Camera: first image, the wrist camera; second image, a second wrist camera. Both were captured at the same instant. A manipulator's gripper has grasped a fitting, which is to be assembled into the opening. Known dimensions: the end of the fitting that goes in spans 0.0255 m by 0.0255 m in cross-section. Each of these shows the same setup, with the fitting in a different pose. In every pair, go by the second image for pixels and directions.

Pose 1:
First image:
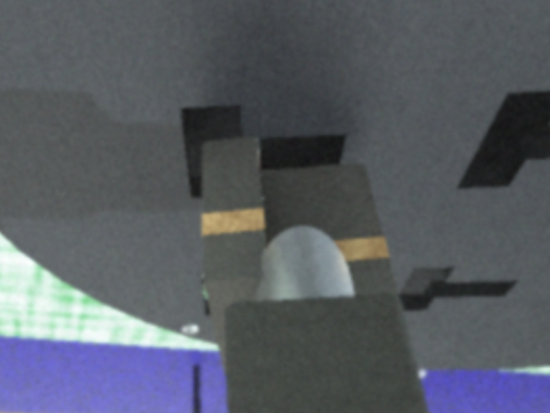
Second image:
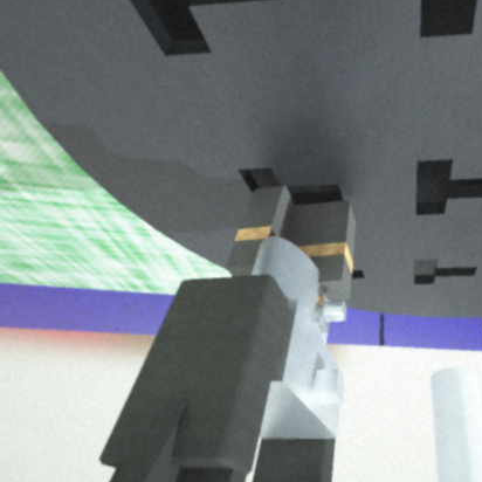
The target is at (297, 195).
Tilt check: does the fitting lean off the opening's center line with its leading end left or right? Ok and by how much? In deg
4° right
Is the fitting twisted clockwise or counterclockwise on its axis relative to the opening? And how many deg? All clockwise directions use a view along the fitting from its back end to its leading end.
5° counterclockwise
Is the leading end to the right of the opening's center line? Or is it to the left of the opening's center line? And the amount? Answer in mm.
4.9 mm right
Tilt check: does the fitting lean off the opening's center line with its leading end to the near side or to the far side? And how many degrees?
11° to the far side
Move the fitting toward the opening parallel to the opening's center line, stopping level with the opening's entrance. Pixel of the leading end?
(313, 203)

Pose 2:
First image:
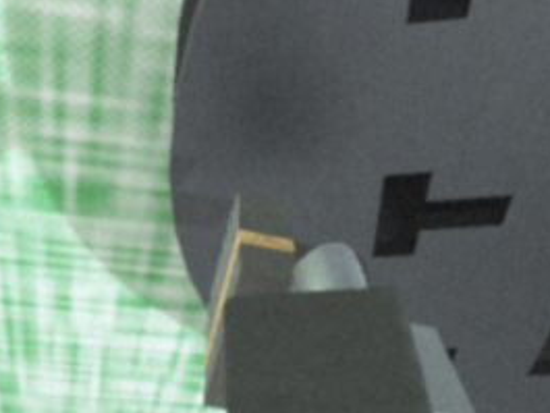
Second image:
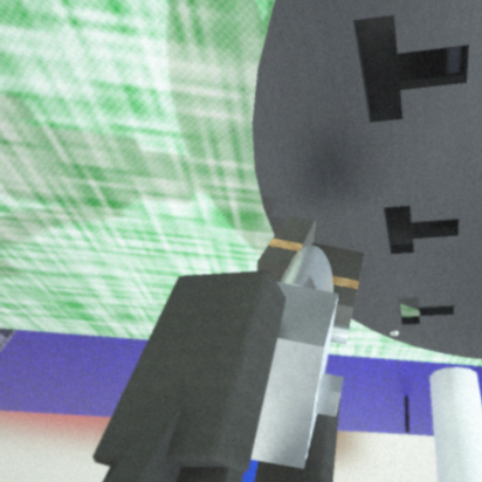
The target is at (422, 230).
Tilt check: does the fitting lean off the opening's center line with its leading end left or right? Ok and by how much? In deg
3° right
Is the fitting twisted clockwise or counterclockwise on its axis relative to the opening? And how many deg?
17° clockwise
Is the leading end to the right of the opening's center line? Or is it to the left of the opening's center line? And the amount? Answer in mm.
34.2 mm left
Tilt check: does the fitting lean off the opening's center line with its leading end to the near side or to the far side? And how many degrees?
21° to the far side
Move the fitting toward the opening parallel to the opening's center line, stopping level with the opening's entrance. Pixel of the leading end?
(329, 219)

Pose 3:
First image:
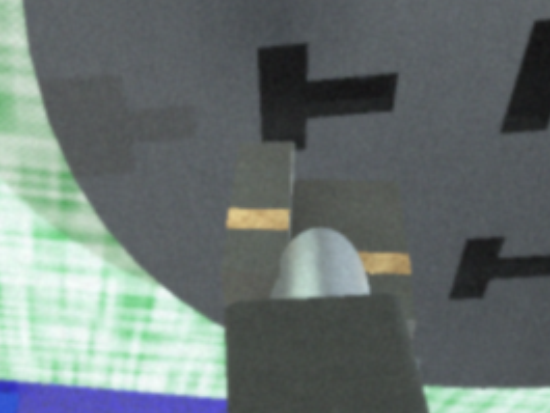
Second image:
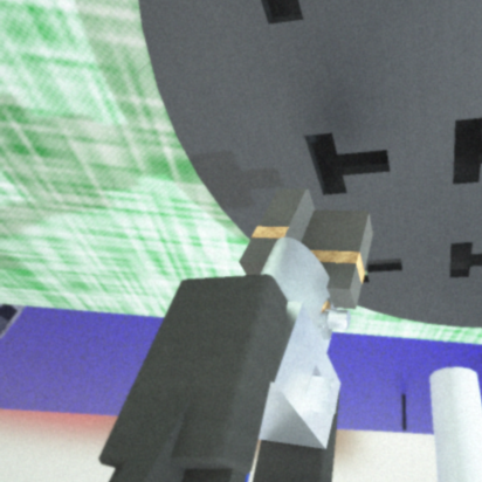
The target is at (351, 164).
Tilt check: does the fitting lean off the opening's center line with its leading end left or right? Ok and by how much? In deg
8° right
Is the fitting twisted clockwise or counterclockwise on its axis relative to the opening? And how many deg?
0°
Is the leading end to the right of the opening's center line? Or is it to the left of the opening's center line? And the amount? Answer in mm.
4.2 mm left
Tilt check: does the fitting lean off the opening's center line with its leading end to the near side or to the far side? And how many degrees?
1° to the far side
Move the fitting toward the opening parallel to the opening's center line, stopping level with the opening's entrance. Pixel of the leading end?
(338, 168)

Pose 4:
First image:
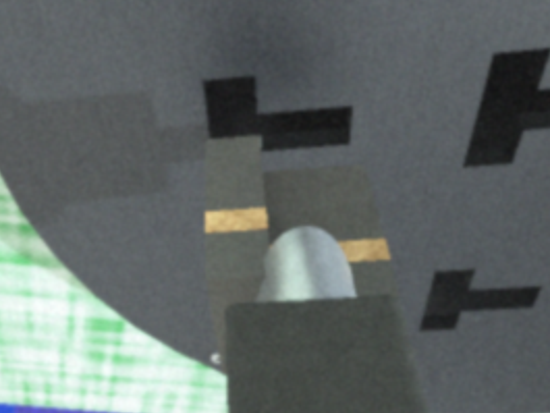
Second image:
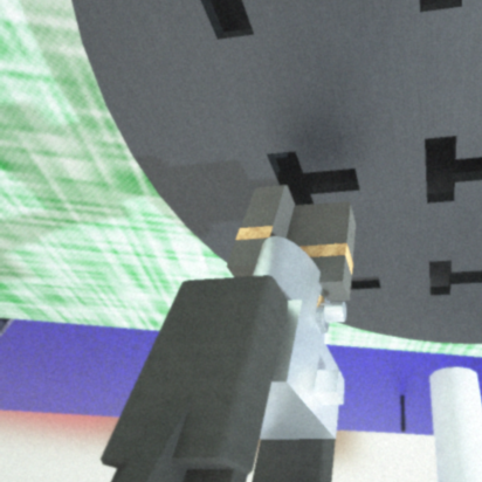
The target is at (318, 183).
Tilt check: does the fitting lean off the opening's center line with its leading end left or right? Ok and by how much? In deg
0°
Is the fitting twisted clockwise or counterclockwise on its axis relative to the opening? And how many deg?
0°
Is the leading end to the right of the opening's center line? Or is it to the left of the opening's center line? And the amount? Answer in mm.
0.0 mm
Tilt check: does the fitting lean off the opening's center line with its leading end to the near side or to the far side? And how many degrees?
0°
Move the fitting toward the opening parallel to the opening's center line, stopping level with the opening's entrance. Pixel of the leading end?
(318, 183)
